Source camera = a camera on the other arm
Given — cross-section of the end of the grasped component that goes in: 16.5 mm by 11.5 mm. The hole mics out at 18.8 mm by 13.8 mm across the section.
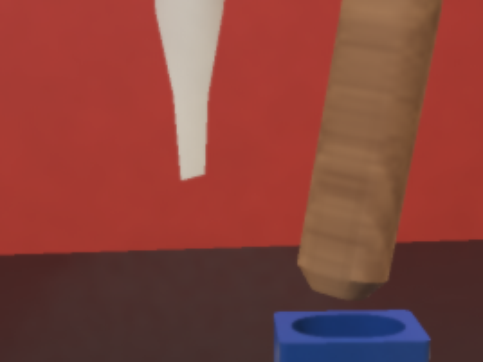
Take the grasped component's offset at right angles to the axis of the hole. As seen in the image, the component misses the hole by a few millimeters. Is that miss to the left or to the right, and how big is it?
To the left, 2 mm

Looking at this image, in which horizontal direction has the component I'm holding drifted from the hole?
To the left.

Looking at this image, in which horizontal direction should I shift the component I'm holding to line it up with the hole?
To the right.

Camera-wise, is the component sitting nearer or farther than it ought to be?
farther

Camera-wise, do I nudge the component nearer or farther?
nearer

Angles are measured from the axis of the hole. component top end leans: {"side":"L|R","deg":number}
{"side":"R","deg":9}
